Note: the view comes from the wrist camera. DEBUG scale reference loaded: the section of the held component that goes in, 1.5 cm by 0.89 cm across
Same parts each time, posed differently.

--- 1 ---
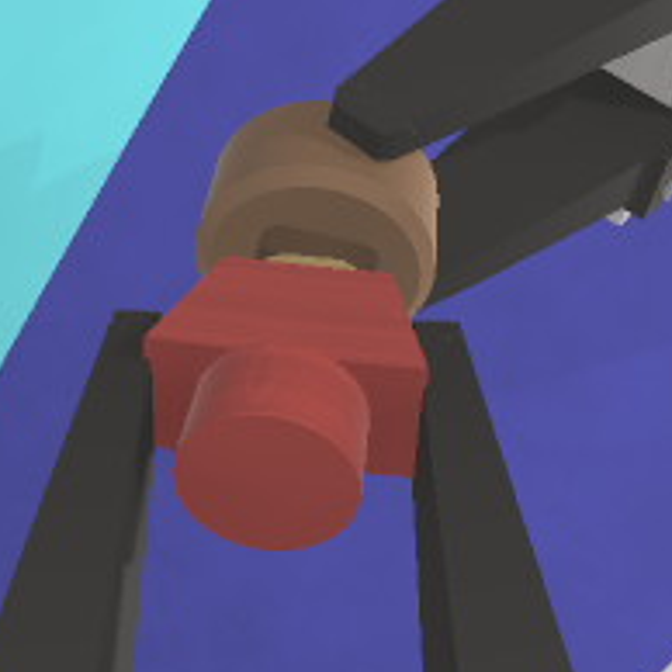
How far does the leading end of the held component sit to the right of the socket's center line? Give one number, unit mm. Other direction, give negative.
-0.5

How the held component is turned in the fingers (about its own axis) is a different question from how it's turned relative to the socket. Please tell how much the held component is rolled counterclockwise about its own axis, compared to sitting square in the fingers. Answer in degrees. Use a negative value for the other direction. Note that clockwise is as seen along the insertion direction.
-1
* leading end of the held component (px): (311, 275)
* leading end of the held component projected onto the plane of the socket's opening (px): (313, 263)

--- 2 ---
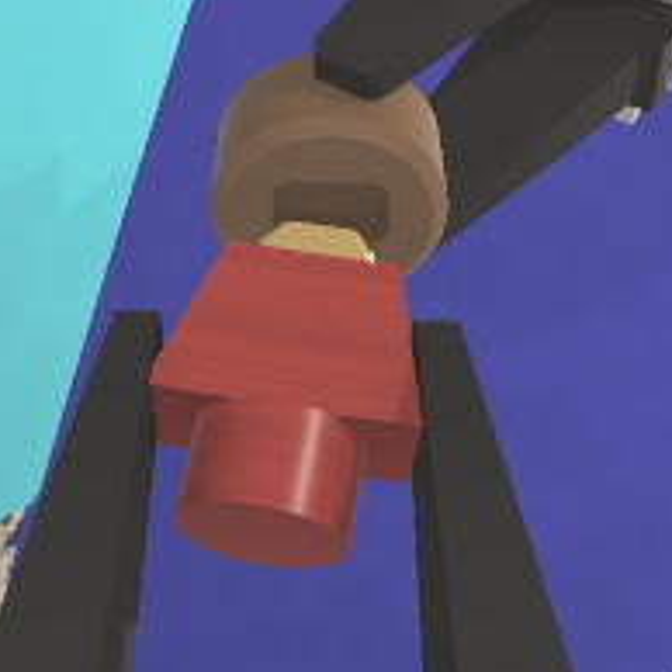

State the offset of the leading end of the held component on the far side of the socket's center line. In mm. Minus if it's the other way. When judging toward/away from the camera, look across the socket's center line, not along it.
-3.0

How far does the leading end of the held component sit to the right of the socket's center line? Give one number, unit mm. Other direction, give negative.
-1.4

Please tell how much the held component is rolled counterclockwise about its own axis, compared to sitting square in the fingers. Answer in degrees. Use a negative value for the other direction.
1
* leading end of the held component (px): (320, 238)
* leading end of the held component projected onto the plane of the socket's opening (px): (320, 196)

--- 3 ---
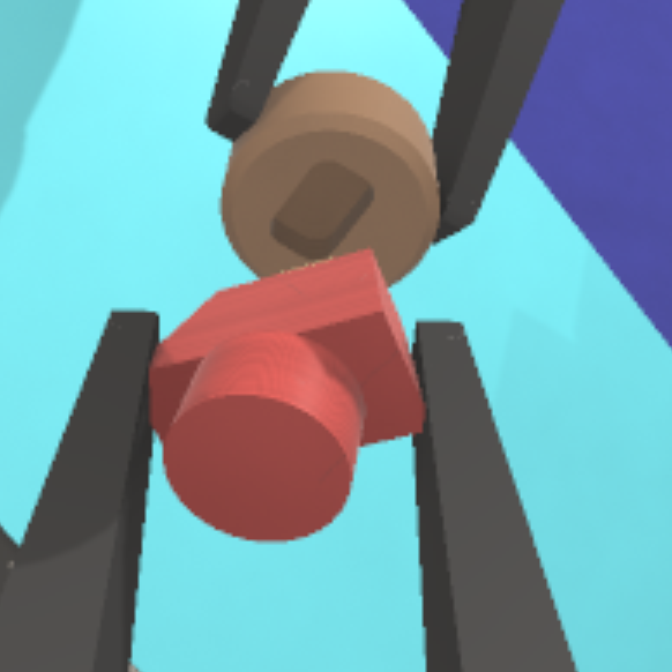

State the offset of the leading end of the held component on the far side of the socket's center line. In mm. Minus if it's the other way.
-0.1

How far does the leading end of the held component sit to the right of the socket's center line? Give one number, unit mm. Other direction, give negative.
-0.2

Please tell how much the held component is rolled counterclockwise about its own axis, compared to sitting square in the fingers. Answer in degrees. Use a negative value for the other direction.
24
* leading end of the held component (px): (315, 284)
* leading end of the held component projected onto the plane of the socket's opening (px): (320, 211)
